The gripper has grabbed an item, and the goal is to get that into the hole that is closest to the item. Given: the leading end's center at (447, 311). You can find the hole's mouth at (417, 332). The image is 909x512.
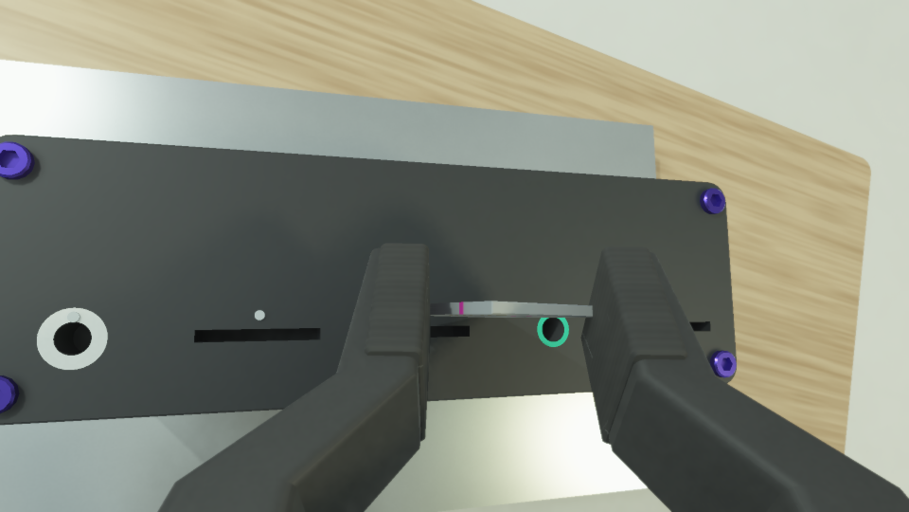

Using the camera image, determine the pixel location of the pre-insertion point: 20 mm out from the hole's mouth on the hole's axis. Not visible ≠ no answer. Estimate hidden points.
(441, 333)
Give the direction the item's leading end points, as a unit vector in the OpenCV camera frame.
[-0.56, 0.08, 0.83]
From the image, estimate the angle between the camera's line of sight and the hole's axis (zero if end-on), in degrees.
13
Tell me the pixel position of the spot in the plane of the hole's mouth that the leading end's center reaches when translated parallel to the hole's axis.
(441, 312)
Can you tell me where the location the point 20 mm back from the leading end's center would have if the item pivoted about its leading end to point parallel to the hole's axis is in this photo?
(477, 308)
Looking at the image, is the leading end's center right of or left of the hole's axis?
right
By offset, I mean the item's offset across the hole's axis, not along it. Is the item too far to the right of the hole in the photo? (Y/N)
Y
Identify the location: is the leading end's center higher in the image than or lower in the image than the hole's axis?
higher
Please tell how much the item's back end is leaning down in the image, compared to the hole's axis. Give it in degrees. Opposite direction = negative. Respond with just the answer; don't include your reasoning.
1
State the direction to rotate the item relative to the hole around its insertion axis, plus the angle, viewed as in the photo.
counterclockwise, 2°
